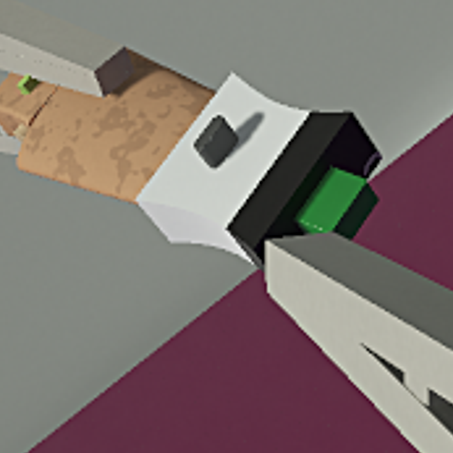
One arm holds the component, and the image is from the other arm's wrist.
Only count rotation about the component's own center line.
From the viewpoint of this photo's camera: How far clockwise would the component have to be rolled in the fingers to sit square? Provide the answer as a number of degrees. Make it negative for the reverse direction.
16

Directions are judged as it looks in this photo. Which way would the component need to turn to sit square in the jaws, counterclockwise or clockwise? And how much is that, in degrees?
clockwise, 16 degrees
